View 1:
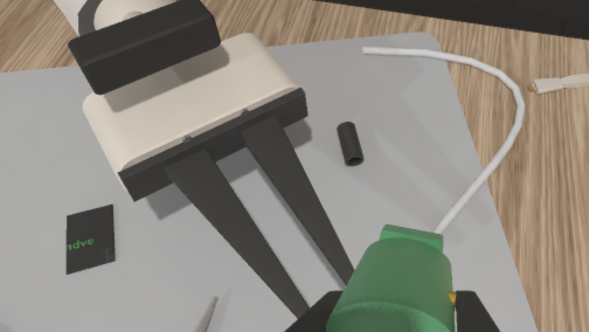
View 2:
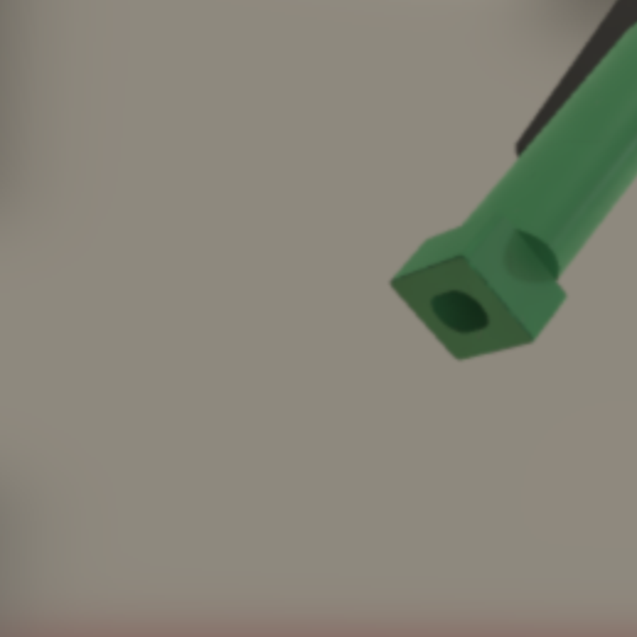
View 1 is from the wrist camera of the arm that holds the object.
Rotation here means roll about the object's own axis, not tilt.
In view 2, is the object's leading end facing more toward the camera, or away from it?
toward

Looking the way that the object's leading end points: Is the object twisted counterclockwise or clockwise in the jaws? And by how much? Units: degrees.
11° clockwise

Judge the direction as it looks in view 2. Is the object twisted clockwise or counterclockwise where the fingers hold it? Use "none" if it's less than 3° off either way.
counterclockwise
